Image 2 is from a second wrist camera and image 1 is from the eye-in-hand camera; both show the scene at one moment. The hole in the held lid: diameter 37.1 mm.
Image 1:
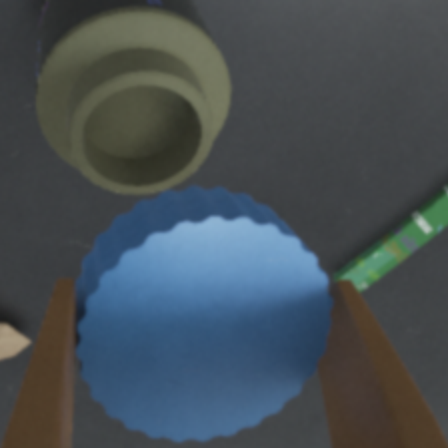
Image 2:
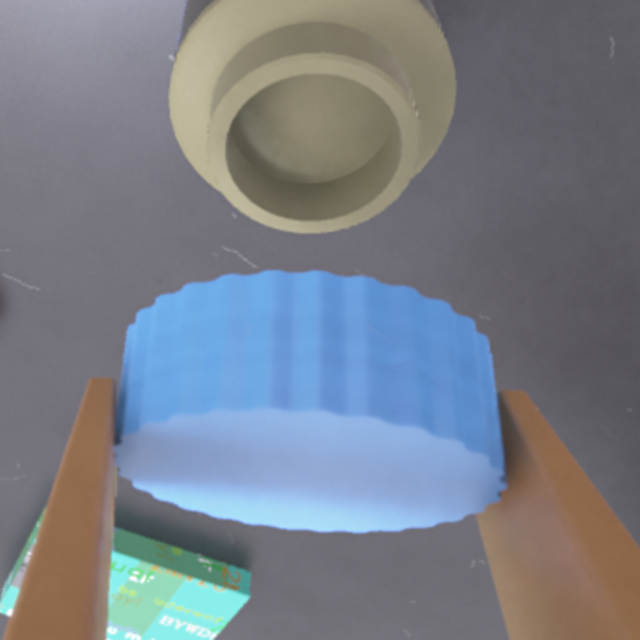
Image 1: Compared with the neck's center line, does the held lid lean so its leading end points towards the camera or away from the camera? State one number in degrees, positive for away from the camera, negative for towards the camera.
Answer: 19.9

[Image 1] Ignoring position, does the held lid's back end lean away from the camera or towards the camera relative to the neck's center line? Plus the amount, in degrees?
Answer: 19.9 deg towards

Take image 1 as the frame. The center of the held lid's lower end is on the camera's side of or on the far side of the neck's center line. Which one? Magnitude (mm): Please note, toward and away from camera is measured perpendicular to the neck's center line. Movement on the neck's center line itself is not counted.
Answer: 1.8 mm to the far side

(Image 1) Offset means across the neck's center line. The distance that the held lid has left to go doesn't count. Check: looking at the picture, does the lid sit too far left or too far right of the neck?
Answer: Too far right

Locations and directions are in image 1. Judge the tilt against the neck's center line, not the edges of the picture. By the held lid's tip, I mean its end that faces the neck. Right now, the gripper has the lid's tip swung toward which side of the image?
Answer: Left

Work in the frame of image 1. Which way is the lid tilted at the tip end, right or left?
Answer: Left
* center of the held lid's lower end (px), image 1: [192, 298]
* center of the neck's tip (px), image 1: [142, 138]
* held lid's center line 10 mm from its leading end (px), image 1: [204, 326]
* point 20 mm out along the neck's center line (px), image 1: [153, 192]
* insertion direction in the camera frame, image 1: [-0.05, -0.58, 0.82]
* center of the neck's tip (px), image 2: [312, 151]
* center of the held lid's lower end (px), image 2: [301, 358]
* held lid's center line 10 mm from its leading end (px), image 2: [300, 440]
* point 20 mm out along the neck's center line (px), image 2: [317, 223]
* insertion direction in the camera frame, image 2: [0.13, -0.57, 0.81]
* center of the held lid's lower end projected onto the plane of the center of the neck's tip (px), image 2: [292, 144]
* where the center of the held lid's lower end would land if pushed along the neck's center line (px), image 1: [156, 141]
